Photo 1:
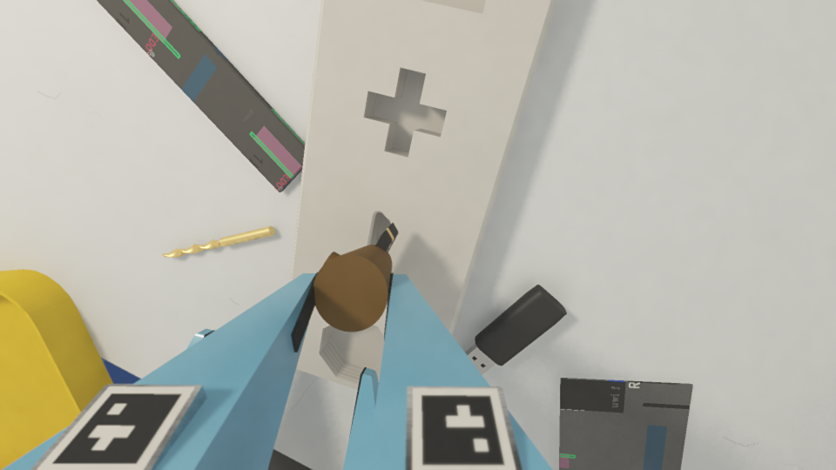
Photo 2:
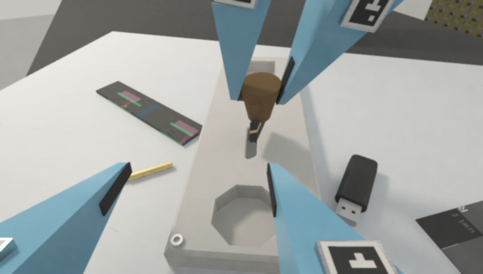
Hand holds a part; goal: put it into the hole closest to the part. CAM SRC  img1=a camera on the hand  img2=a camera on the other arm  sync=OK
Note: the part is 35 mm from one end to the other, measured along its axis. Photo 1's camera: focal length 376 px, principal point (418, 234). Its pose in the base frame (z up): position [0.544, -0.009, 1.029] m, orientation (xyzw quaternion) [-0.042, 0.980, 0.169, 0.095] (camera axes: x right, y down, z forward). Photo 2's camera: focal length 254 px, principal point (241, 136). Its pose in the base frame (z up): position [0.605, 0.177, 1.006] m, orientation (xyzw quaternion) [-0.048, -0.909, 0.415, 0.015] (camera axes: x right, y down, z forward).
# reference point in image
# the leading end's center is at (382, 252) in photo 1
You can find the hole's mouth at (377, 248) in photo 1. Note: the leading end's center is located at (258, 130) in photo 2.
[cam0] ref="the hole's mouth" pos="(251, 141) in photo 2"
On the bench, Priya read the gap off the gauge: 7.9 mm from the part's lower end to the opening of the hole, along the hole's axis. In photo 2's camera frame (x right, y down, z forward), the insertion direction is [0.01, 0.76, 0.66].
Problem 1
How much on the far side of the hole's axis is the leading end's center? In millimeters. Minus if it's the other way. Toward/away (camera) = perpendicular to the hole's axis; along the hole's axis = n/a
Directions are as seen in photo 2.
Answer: 2.7
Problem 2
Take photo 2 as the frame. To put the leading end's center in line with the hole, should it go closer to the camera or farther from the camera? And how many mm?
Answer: 2.7 mm closer
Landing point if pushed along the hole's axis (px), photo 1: (388, 245)
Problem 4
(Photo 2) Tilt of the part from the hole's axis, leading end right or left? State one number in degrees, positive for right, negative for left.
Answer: 0
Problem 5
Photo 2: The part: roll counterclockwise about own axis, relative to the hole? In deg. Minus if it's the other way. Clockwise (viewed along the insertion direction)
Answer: -15
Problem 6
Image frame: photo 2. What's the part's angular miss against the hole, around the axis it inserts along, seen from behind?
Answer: 15 degrees clockwise
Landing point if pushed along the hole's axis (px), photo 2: (258, 139)
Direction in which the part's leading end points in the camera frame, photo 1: [0.20, -0.32, 0.93]
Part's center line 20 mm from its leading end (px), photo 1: (365, 273)
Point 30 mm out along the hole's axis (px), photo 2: (252, 104)
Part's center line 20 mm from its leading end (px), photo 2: (259, 105)
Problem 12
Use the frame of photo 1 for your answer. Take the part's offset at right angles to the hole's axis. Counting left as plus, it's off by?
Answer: -4.8 mm
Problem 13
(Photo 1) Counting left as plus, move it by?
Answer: 4.8 mm
